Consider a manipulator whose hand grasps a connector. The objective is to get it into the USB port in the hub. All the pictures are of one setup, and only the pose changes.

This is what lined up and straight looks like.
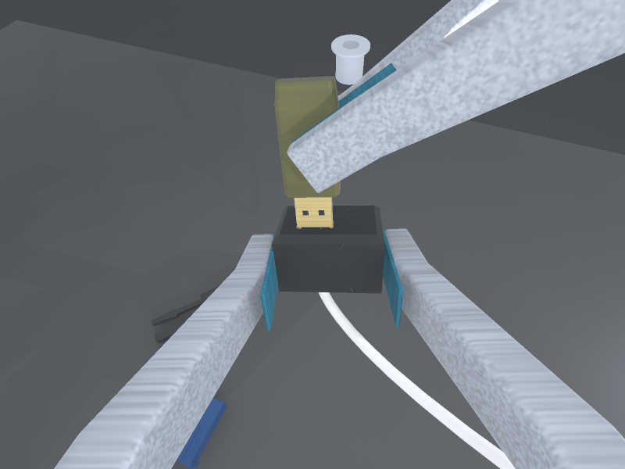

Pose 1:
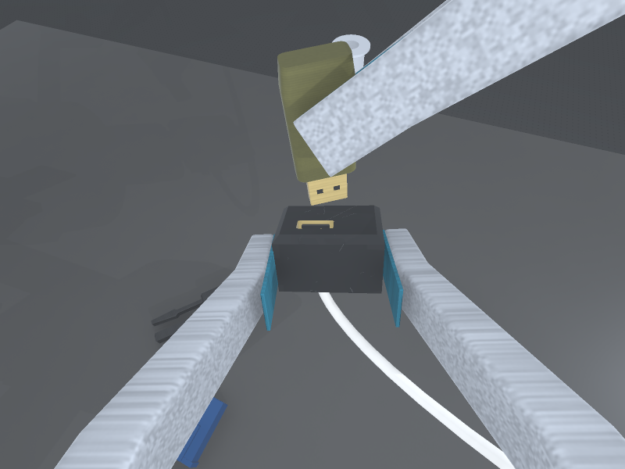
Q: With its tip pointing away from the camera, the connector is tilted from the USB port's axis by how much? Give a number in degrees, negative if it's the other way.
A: 20
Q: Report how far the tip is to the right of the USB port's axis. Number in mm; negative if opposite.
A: 4.8
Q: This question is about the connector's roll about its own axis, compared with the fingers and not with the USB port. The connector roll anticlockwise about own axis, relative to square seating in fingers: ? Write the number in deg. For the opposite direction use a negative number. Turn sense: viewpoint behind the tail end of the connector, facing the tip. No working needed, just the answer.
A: 15
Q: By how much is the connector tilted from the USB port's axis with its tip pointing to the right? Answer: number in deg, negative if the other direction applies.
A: 3
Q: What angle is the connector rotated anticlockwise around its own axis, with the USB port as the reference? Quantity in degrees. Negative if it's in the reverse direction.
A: 15
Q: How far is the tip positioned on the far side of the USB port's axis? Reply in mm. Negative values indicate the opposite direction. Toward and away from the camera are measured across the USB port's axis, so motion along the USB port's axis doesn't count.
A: -0.6
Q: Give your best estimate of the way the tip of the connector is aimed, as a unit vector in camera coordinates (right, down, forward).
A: [0.10, 0.59, 0.80]

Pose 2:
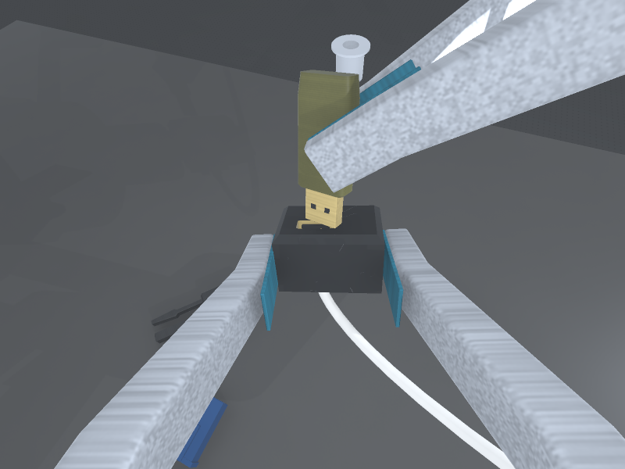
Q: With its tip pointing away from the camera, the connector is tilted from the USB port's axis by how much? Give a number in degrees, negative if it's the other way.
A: -2
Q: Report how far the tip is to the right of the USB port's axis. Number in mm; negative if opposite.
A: 2.8
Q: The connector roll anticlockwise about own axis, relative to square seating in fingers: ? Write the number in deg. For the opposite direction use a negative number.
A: -29
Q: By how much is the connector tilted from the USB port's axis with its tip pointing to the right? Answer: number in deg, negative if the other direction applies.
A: -5
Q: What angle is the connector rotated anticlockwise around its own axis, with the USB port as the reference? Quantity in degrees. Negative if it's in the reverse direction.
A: -29
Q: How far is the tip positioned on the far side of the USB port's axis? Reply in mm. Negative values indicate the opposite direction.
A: -0.4
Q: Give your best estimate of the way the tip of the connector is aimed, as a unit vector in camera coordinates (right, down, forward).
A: [-0.02, 0.86, 0.52]

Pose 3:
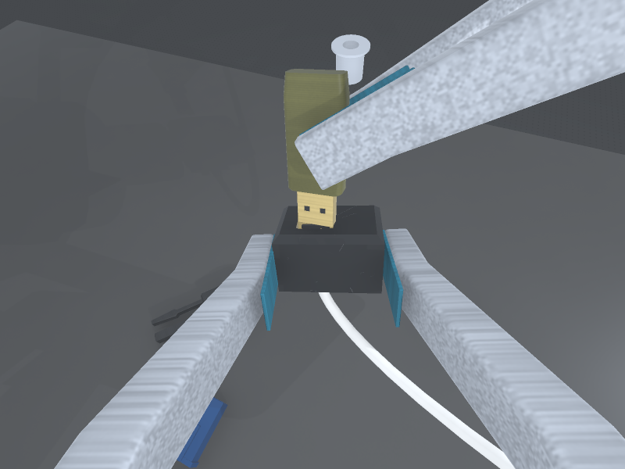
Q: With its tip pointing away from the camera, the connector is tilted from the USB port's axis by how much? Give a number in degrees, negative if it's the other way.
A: 0
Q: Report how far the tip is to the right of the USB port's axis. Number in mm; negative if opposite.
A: 0.7
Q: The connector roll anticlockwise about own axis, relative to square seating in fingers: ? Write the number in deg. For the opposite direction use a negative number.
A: -13
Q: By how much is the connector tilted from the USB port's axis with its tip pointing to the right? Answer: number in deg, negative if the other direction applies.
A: -3
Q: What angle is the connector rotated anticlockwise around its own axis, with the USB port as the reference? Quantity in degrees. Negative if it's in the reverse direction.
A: -13
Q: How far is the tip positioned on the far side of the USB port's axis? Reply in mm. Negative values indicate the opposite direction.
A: -1.9
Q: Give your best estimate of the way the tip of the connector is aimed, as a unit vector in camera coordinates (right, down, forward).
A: [0.01, 0.84, 0.55]
